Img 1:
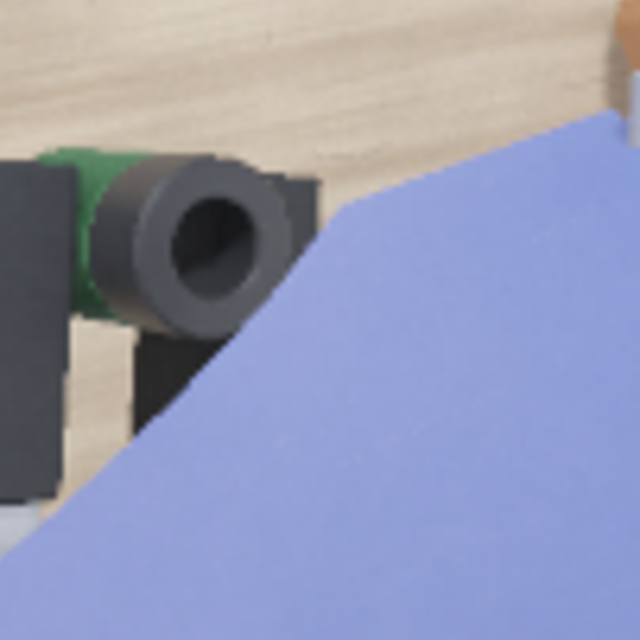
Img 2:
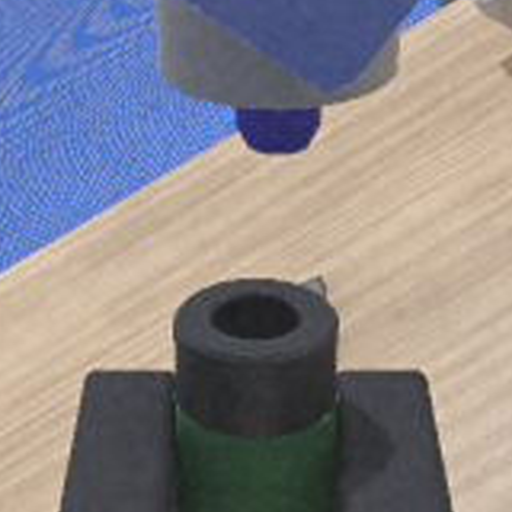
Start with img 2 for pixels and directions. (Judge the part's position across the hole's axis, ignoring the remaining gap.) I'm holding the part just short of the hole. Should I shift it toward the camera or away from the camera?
I should shift it away from the camera.
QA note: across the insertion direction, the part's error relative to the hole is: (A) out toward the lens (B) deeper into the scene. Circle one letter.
A
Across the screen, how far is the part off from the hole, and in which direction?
1.7 mm to the right
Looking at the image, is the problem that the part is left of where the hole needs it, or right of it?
It's right of it.
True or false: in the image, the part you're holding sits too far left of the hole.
False
